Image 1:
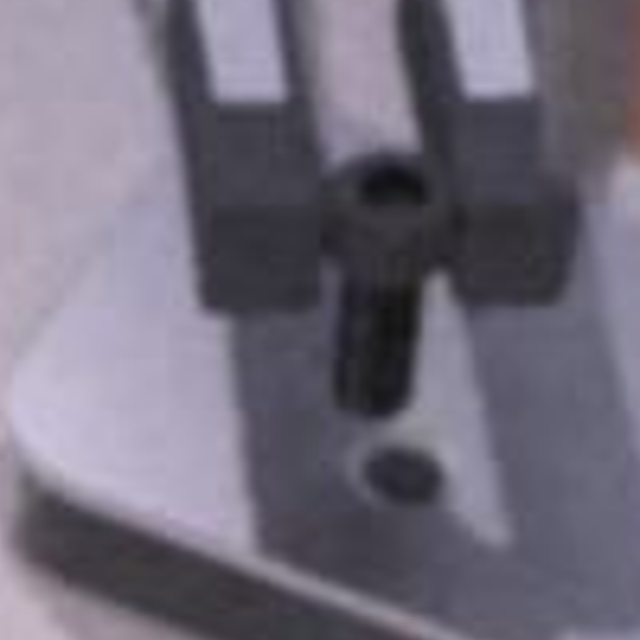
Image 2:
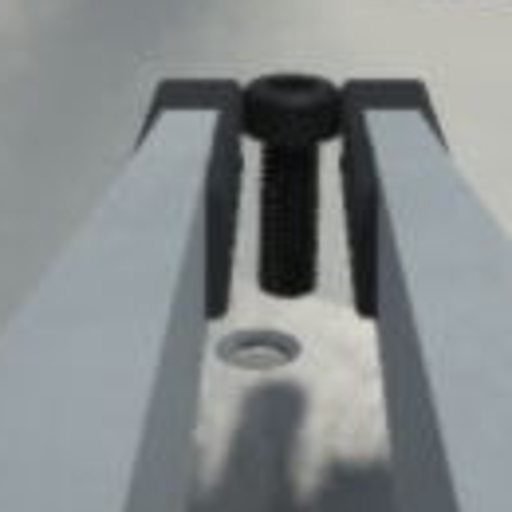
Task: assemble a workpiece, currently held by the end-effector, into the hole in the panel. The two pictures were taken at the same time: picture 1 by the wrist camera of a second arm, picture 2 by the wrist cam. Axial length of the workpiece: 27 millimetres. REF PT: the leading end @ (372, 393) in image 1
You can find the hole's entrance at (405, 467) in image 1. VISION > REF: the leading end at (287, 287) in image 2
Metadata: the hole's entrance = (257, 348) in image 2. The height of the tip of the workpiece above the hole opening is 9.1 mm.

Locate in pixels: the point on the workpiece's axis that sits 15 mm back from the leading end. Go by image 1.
(384, 282)
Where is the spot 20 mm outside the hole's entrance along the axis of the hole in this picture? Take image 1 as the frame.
(426, 320)
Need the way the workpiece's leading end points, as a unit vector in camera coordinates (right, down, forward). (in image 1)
[-0.06, 0.76, 0.65]
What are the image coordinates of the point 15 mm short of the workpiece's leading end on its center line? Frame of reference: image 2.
(289, 174)
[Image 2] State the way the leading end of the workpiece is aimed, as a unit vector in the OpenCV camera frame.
[-0.02, 0.99, 0.15]
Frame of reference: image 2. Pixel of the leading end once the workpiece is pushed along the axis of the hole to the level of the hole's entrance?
(287, 353)
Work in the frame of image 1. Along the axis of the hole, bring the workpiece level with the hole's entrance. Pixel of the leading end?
(364, 458)
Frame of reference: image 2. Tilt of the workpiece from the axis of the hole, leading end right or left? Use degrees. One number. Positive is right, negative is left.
-1
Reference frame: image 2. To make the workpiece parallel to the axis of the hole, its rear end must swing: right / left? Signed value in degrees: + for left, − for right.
1
